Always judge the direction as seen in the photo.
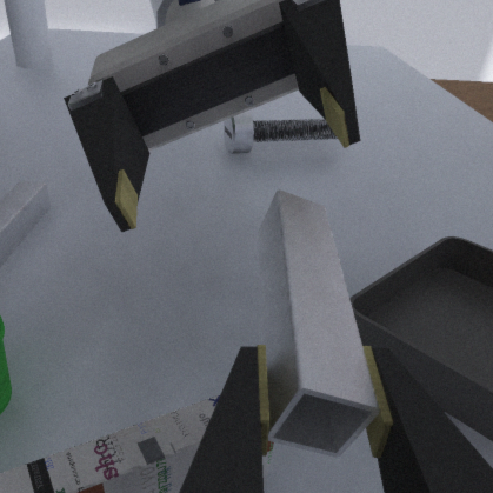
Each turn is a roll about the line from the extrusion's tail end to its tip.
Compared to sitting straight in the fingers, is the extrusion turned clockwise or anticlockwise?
clockwise
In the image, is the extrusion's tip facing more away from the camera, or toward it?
away
